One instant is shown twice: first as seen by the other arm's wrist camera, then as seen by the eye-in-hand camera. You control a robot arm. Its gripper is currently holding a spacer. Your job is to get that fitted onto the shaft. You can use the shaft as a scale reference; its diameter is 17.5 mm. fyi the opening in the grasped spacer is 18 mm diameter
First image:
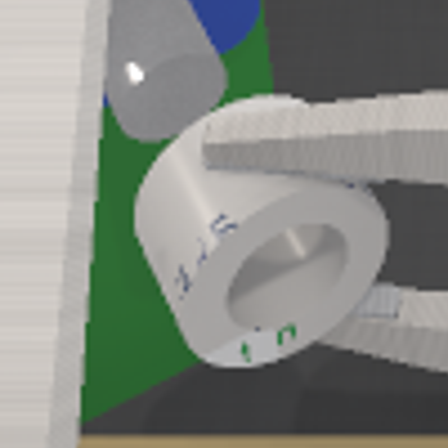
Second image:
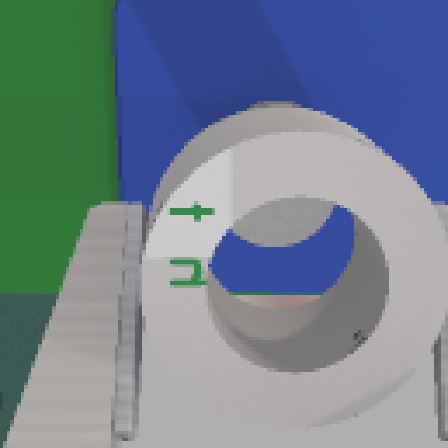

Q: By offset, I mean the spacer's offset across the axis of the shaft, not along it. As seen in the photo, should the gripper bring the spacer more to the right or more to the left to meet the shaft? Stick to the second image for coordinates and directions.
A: It should bring it more to the left.
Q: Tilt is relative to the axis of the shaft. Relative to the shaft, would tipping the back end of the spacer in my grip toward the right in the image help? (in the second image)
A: No
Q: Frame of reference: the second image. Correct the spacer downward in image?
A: No
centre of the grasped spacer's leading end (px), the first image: (234, 181)
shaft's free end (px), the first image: (173, 97)
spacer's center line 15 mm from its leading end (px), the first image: (276, 255)
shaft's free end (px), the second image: (274, 184)
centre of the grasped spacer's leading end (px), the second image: (279, 236)
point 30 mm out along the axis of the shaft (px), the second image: (270, 243)
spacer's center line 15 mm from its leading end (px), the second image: (293, 274)
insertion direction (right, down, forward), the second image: [0.00, -0.27, 0.96]
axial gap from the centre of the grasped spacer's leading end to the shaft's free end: 18.9 mm
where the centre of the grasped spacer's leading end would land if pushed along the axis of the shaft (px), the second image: (280, 200)
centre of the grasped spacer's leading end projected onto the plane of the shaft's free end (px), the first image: (186, 88)
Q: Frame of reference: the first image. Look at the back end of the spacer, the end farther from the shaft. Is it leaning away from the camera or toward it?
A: Toward it
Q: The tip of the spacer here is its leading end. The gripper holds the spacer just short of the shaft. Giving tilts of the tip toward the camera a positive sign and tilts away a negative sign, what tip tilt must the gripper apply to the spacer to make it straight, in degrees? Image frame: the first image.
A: +6°
